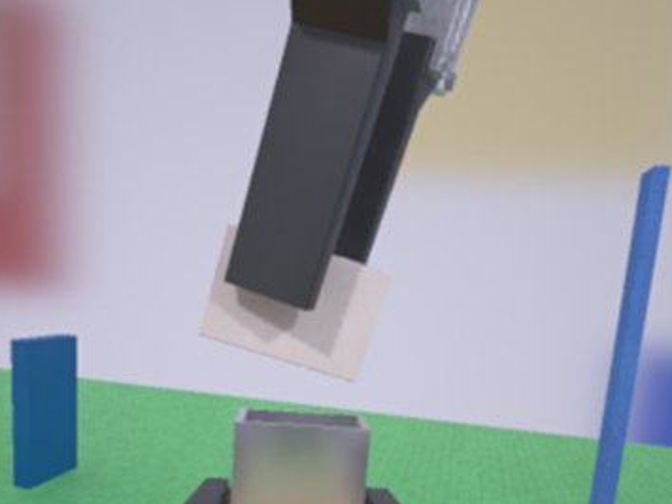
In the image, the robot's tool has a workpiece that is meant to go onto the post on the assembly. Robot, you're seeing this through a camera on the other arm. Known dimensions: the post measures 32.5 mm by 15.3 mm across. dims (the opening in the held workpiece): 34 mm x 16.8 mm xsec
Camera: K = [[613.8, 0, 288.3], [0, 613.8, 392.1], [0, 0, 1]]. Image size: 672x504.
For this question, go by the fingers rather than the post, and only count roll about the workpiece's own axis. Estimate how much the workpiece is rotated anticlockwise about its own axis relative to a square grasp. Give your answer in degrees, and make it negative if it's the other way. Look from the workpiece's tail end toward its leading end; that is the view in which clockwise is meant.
19

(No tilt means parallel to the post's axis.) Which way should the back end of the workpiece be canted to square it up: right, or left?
It should be canted left.

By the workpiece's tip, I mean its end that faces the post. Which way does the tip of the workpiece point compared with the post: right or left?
Left

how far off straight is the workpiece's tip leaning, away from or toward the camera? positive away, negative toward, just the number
+4°

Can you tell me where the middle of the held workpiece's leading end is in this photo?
[279, 350]

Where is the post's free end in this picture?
[302, 418]

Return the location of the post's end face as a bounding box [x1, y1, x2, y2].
[234, 407, 370, 430]

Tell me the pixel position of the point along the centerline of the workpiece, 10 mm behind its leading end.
[291, 311]

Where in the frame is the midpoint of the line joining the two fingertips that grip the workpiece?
[294, 295]

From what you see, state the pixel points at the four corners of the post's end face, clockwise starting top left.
[240, 407], [364, 415], [370, 430], [234, 421]

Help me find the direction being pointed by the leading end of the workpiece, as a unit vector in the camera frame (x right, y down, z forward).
[-0.29, 0.92, 0.26]

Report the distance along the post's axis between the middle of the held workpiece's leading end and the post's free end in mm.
16.6 mm

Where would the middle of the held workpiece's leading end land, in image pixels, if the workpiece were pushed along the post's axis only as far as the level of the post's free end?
[275, 416]
